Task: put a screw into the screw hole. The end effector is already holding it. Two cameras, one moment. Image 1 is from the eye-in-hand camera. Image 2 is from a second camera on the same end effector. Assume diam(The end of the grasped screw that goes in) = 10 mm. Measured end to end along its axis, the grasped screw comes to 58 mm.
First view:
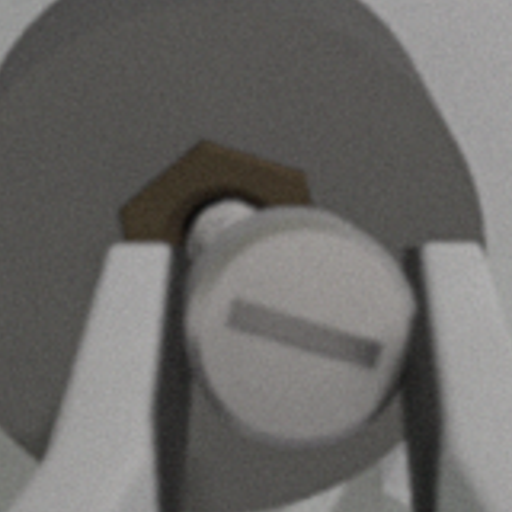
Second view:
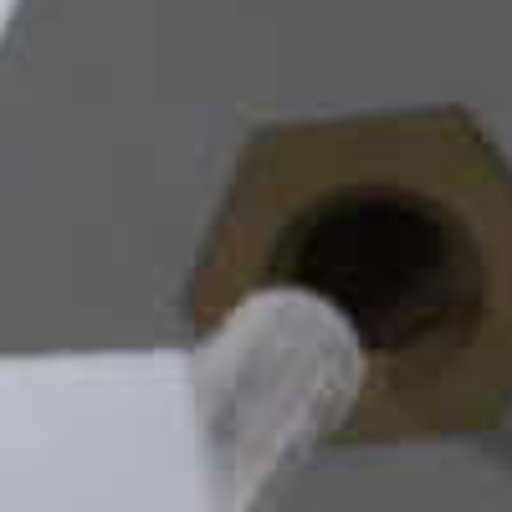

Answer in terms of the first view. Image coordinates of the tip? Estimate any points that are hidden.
[230, 244]
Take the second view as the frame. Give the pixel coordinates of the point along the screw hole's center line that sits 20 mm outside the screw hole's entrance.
[354, 430]
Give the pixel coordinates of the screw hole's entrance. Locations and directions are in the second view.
[373, 290]
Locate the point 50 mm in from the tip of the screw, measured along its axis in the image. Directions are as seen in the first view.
[291, 318]
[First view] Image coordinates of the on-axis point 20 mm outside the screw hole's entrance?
[228, 308]
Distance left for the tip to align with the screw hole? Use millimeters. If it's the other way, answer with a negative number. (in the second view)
-4.6
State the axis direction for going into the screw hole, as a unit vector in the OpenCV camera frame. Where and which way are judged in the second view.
[0.18, -0.61, 0.78]
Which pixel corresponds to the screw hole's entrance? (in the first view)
[223, 244]
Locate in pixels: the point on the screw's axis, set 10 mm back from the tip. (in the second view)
[241, 417]
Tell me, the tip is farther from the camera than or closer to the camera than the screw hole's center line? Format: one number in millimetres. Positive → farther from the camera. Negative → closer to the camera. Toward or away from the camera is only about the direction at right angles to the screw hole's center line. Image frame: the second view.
-0.1
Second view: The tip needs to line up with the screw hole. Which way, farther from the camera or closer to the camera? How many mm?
Farther, 0.1 mm
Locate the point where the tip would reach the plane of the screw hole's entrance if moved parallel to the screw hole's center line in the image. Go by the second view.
[306, 279]
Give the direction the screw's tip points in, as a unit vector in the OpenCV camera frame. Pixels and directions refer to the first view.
[-0.16, -0.06, 0.99]
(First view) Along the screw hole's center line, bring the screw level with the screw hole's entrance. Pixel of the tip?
[227, 209]
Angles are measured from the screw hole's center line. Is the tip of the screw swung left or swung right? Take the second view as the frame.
It's swung right.
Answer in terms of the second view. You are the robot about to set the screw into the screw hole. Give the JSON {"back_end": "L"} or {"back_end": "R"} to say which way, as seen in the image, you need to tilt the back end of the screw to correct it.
{"back_end": "R"}
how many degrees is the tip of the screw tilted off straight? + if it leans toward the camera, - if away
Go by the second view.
-3.1°
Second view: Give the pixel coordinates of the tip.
[291, 359]
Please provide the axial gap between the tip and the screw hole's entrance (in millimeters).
11.9 mm
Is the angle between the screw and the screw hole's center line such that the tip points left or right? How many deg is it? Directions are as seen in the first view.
Left, 5.2°
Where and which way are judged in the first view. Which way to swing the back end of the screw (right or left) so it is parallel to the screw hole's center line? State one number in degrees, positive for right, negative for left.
-5.2
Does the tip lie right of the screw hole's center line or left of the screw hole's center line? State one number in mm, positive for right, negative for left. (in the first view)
0.9
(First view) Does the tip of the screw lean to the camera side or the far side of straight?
It leans to the far side, by 13.2°.
